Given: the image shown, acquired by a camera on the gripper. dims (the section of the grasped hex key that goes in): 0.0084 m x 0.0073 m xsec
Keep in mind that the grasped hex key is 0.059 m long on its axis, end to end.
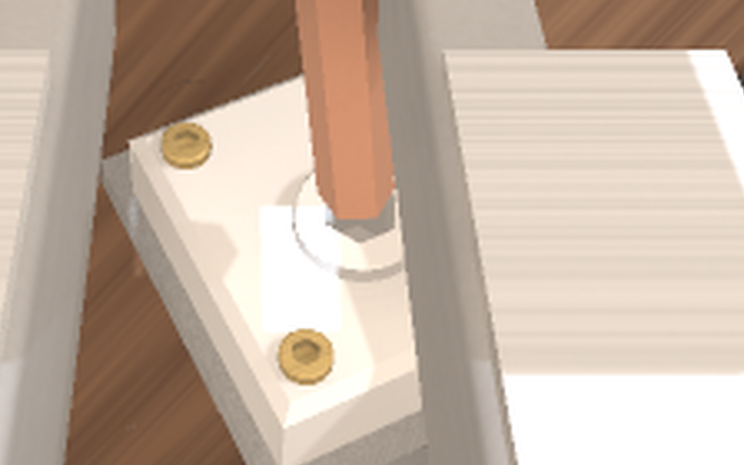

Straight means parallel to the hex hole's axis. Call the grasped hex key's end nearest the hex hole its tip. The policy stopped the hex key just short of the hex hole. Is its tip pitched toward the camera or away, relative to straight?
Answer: Its tip is pitched away from the camera.
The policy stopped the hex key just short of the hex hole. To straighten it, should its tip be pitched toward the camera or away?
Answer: Its tip should be pitched toward the camera.
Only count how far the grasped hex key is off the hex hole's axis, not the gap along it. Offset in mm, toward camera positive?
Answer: 7 mm
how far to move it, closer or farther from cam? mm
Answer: farther, 7 mm
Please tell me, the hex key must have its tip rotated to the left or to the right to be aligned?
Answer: To the left.
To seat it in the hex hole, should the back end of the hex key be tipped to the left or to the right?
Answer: right
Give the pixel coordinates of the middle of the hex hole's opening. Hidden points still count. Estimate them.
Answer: [360, 210]
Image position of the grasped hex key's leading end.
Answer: [356, 192]
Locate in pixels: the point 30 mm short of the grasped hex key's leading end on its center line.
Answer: [341, 17]
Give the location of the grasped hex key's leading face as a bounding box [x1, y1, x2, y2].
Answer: [324, 168, 387, 218]
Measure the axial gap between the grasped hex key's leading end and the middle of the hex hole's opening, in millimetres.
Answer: 13 mm
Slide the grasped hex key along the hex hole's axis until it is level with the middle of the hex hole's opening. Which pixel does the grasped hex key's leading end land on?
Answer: [350, 259]
